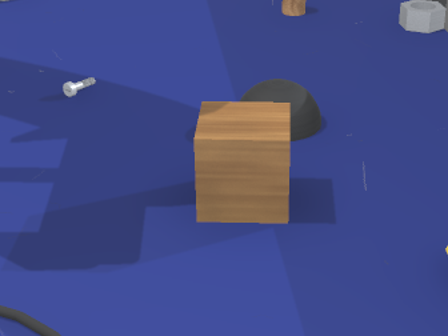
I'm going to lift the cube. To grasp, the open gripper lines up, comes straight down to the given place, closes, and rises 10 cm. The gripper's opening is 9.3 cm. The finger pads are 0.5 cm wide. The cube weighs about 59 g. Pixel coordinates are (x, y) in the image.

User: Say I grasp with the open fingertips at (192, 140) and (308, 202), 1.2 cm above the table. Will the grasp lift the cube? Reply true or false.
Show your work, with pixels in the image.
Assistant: Way in: clear.
The fingers overlap it by 3.4 cm from their tips.
They meet a corner or a slope.
That's too steep for friction to hold.
Answer: false
